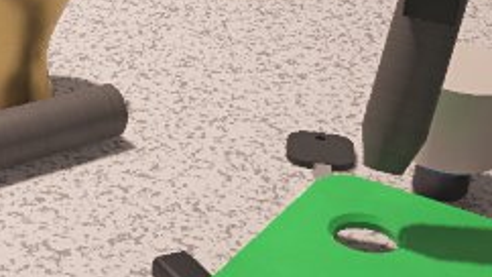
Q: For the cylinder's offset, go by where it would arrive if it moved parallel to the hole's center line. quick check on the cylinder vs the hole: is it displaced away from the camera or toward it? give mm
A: away from the camera, 4.6 mm
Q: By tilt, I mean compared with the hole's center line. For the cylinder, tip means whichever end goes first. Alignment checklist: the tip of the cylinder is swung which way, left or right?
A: left
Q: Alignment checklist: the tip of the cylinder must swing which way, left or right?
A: right
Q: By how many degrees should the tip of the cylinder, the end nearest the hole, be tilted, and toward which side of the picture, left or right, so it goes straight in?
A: 5° to the right
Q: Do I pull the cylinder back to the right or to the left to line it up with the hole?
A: left
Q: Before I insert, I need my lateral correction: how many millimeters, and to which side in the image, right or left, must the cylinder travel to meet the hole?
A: 1.1 mm, left
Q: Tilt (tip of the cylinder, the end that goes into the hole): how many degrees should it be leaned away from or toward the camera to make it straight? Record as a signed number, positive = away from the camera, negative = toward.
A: 20°
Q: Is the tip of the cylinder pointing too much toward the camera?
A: Yes
